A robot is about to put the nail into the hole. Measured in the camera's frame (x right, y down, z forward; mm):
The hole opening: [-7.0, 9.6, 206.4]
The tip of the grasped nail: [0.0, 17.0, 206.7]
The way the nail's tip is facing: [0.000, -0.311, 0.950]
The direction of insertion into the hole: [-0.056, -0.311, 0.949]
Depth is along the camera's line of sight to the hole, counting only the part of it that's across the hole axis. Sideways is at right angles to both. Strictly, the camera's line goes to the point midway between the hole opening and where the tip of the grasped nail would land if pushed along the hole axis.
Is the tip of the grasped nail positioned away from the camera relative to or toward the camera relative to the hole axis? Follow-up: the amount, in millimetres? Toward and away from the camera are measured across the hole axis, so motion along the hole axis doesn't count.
7.7 mm away

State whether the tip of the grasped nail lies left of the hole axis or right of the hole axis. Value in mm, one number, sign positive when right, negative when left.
6.2

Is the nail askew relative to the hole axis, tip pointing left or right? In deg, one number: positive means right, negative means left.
3
